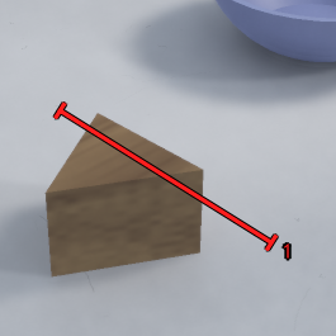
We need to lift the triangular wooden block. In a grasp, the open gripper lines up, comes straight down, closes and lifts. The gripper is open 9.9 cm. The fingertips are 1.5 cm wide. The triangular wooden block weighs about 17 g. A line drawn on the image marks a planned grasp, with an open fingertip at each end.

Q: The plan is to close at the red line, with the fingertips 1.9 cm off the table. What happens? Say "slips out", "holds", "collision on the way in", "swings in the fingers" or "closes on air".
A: holds
